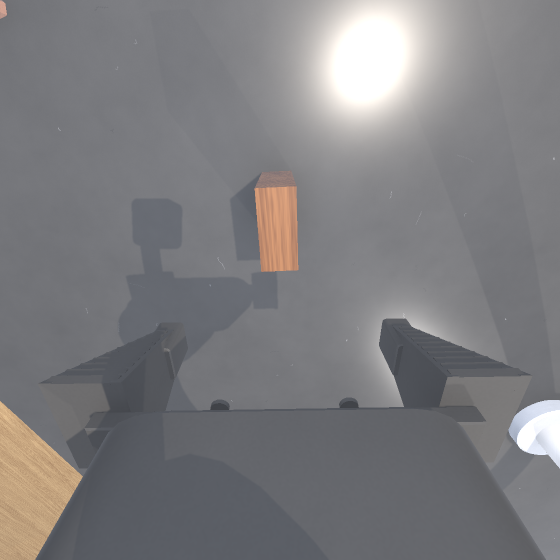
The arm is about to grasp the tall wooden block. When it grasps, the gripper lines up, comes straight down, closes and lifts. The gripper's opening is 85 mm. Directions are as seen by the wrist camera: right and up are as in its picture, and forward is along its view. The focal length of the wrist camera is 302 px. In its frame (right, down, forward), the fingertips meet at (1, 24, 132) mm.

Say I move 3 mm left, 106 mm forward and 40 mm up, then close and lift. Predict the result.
It's held firmly, and lifts cleanly.
